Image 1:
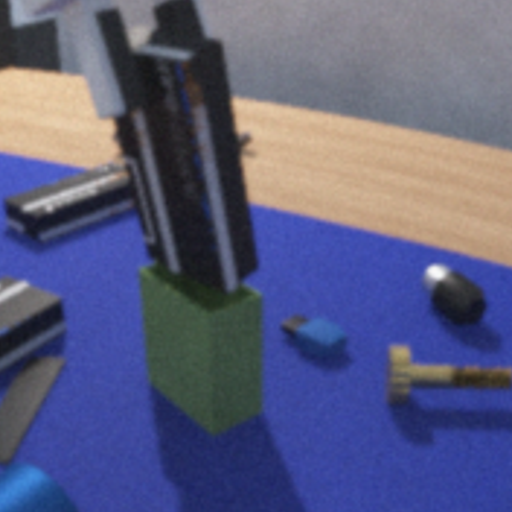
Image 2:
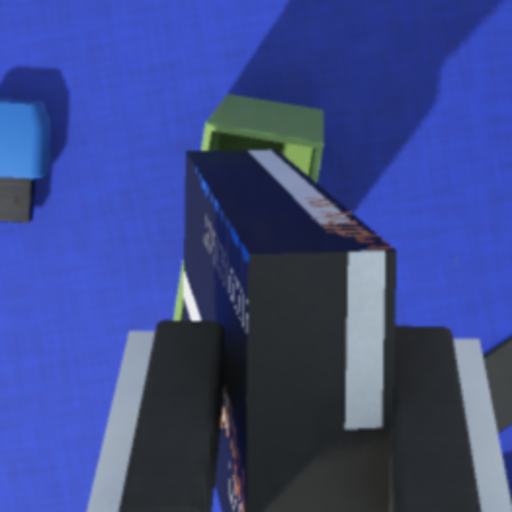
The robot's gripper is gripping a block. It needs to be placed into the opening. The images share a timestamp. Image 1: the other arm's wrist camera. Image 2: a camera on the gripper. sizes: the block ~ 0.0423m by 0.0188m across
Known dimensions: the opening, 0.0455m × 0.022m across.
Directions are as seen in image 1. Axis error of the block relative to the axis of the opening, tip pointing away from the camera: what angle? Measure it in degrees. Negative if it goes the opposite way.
9
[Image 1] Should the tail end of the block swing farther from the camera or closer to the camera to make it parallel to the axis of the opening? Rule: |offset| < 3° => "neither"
Farther
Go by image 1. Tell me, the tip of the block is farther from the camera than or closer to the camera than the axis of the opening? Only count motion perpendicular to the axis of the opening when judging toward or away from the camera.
Farther
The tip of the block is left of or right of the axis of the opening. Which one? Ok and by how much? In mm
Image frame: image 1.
Right, 1.9 mm
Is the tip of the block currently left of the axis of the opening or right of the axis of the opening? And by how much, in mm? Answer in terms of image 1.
Right, 1.9 mm
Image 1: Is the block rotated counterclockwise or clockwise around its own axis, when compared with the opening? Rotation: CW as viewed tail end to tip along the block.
Counterclockwise
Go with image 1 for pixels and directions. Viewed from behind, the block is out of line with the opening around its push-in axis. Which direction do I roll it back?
Clockwise
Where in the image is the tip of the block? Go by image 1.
(202, 263)
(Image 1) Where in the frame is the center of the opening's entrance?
(198, 280)
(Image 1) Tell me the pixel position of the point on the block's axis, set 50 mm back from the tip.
(178, 148)
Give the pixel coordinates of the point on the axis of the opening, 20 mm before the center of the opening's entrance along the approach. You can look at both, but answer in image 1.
(196, 232)
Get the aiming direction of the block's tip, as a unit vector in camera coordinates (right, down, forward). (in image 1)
[0.17, 0.76, 0.63]
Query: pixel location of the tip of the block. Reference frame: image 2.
(230, 253)
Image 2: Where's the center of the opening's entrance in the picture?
(245, 246)
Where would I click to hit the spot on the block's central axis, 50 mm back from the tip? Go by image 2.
(269, 326)
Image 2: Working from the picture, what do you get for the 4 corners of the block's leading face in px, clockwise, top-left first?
(185, 150), (277, 149), (274, 355), (182, 359)
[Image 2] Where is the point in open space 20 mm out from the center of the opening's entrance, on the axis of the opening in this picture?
(238, 272)
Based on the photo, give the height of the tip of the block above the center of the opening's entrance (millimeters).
6.1 mm
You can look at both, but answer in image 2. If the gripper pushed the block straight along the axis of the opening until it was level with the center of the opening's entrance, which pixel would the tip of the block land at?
(232, 246)
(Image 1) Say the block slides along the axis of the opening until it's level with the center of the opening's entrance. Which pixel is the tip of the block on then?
(203, 277)
